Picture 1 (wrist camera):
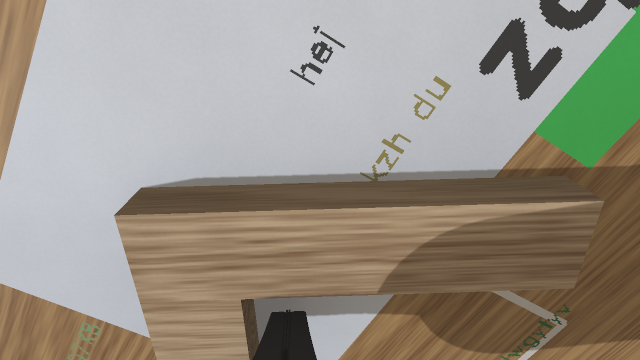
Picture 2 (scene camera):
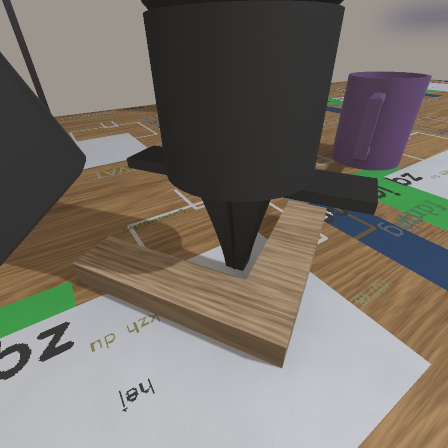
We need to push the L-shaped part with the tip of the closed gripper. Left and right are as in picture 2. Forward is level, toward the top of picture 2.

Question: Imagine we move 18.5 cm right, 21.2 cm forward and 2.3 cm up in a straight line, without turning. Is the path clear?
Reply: No
